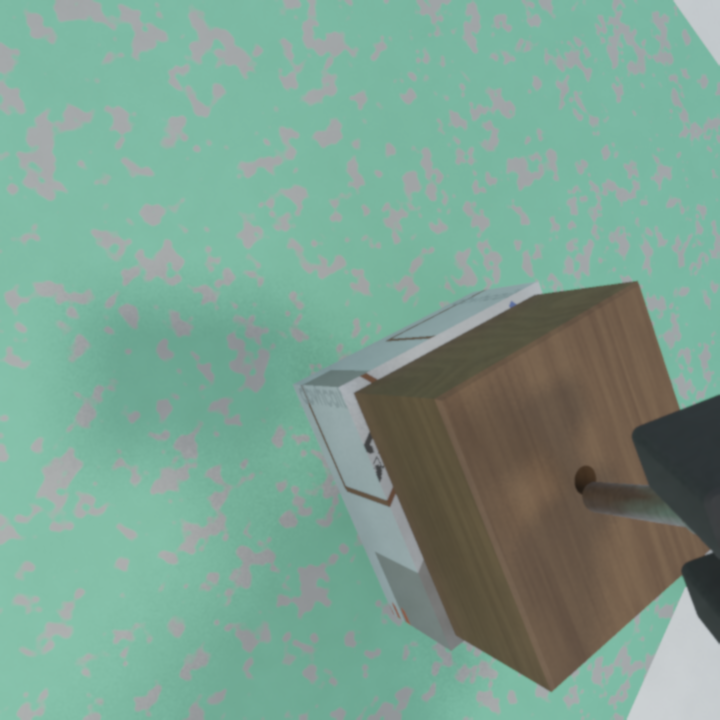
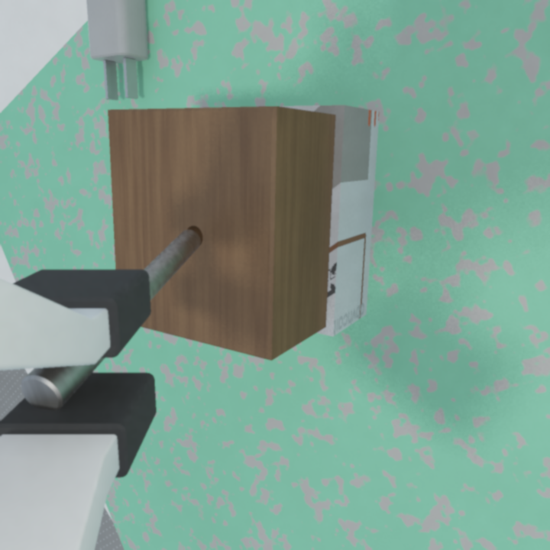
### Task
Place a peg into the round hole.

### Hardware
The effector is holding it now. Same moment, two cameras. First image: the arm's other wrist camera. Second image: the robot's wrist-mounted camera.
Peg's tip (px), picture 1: (596,497)
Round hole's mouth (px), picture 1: (585,480)
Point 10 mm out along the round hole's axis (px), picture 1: (620,487)
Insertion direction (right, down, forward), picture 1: [-0.46, 0.01, 0.89]
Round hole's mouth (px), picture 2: (194,236)
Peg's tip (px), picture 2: (190,239)
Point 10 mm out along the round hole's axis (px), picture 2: (171,241)
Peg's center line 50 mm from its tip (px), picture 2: (93,340)
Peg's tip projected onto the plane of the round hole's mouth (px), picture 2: (205,236)
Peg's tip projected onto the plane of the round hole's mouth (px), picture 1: (572,491)
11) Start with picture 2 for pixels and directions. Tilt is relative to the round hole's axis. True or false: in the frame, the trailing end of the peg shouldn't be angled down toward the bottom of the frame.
True
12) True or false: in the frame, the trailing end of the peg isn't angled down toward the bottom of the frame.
False
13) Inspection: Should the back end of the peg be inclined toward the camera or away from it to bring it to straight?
The back end should be inclined 11° away from the camera.
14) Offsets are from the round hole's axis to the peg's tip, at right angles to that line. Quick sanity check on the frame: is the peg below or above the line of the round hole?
Below
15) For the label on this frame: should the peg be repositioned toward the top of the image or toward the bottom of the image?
Top
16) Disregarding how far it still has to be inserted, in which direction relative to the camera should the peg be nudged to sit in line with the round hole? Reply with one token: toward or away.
away
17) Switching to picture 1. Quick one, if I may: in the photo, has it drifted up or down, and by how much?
Down, 3.0 mm
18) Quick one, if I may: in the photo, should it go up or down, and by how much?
Up, 3.0 mm
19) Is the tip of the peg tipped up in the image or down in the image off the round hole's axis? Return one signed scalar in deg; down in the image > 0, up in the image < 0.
3
